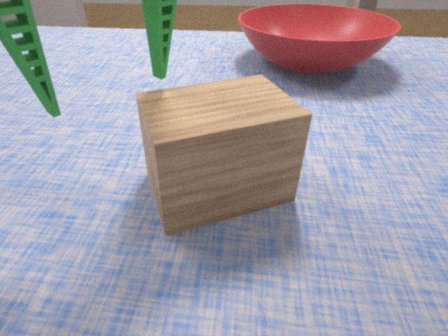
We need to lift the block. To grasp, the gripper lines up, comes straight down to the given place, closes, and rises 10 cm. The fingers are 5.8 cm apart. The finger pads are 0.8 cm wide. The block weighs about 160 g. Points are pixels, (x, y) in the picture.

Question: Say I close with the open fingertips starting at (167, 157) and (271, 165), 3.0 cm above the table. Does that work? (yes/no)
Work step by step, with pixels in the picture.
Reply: Way in: a finger hits the block at (154, 115).
Answer: no
